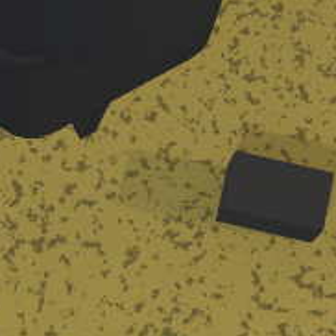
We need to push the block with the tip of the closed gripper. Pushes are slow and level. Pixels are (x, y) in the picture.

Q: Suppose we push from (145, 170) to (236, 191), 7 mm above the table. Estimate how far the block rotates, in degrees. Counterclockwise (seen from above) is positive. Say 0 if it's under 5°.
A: 0
